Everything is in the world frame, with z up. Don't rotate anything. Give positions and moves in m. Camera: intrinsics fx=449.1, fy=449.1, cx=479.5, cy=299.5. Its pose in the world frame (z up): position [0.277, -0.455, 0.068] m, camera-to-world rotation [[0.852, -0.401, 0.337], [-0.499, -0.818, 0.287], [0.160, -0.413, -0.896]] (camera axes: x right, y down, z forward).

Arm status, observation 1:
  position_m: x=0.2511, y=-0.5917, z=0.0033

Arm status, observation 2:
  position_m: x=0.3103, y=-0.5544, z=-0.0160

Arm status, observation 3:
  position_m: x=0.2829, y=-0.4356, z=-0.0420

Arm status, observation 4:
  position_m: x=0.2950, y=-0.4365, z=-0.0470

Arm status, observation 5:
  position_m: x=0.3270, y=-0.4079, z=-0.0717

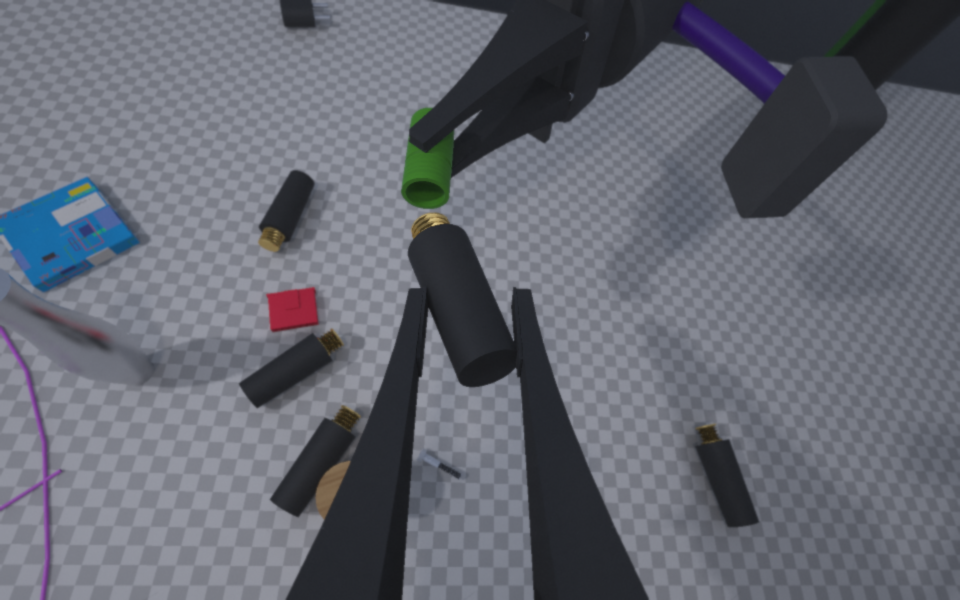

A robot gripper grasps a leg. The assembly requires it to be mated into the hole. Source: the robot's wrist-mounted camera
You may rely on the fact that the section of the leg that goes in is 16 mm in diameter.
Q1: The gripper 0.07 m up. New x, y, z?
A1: x=0.3270, y=-0.4079, z=-0.0017
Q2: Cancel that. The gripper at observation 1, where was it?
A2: x=0.2511, y=-0.5917, z=0.0033
